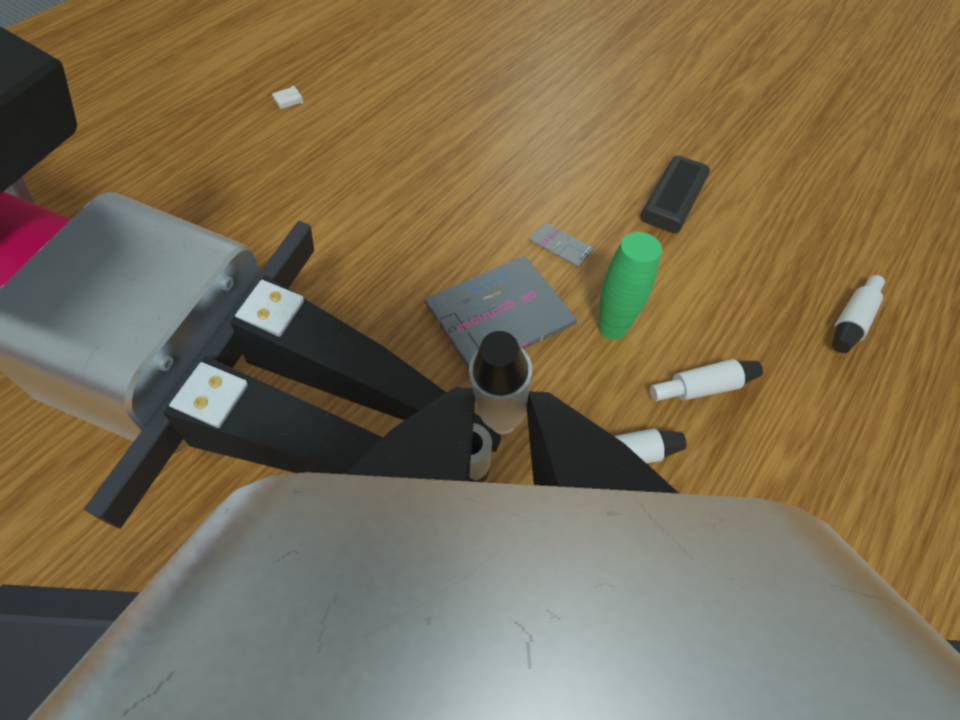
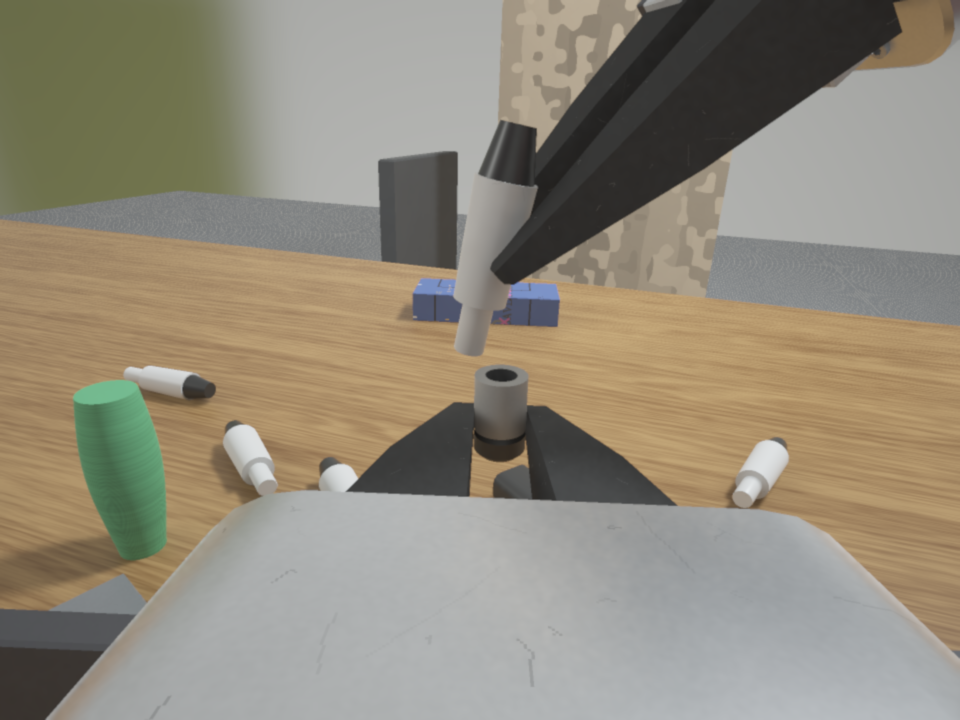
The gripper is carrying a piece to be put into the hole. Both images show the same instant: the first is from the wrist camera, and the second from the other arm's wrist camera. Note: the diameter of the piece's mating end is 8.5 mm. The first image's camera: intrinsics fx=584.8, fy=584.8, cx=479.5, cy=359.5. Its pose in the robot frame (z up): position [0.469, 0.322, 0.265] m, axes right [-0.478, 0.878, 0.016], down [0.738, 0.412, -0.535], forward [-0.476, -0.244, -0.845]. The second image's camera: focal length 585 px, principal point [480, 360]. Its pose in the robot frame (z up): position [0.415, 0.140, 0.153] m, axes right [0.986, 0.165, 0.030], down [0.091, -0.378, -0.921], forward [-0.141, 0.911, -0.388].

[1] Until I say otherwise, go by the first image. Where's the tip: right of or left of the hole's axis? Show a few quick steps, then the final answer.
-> Tip at [503, 422], hole at [469, 442]
Gap along the axis ≈ 3.8 mm
Pushed straight in, it lands at [502, 427]
Its miss has a component of 31.4 px right
Scale that way ≈ 3.01 px/mm
Offset = 31.4 / 3.01 = 10.4 mm
So: right

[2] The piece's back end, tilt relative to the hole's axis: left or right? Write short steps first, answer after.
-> Tip at [503, 422]
50 mm back along its center line: [500, 364]
If it were straight, that would be at [514, 333]
The difference has a component of 11.9 px left
At about 3.93 px/mm, that's 11.9 / 3.93 = 3.0 mm
Its back end leans asin(3.0 / 50) = 3° that way, so its tip points right
So: left

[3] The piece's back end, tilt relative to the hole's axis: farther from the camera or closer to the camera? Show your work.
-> If it were straight, the piece would be seen about 27° from end-on
It's seen about 17° from end-on
Its back end leans 27 - 17 = 10° closer to the camera, so its tip points farther from the camera
So: closer

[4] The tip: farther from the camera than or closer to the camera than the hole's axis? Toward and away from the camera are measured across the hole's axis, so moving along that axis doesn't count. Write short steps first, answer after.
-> The first image: tip at [503, 422], hole at [469, 442]
The second image: tip at [468, 350], hole at [501, 375]
Let g be the gap along the axis, d the offset away from the first image's camera, and s the offset to the right in the first image
s ≈ 10.4 mm
In the first image it looks 7.0 mm out along the axis: 0.42 g + 0.9 d - 0.06 s = 7.0
In the second image it looks 6.7 mm out along the axis: 0.91 g - 0.12 d + 0.39 s = 6.7
Solving: g = 3.8 mm, d = 6.7 mm
So: farther

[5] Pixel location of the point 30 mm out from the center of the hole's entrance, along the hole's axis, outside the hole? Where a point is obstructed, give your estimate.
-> [470, 398]

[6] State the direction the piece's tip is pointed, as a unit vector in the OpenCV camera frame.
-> [0.05, 0.39, 0.92]

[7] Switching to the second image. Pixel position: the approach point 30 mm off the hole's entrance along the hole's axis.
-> [505, 265]

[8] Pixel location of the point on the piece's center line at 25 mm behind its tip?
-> [487, 264]

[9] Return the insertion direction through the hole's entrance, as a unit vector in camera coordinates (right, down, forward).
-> [-0.02, 0.92, 0.38]

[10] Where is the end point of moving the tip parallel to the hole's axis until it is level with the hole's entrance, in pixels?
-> [468, 362]

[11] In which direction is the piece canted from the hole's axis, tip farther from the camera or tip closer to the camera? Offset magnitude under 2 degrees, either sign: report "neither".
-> neither
